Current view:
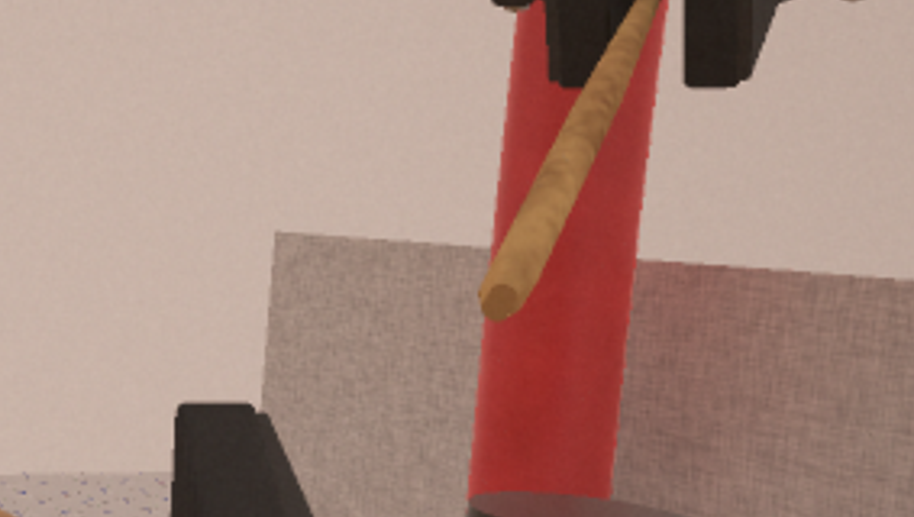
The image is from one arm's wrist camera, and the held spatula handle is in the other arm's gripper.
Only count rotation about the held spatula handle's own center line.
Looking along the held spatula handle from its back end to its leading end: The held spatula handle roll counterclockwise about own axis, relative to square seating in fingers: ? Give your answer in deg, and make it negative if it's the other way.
28
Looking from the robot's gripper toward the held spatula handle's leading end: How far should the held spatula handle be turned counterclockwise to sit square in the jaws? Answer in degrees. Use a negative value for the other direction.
-28
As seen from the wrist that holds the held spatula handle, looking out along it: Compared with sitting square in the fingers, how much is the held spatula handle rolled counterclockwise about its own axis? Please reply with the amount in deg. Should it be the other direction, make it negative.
28
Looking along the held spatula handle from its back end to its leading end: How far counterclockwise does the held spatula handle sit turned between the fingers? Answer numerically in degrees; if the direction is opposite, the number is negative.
28
